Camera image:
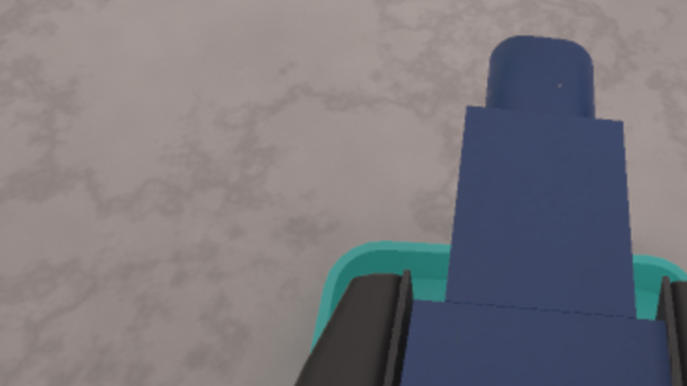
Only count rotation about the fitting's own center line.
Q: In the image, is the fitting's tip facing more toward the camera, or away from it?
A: away
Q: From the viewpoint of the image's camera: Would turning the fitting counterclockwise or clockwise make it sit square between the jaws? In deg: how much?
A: 6 degrees counterclockwise
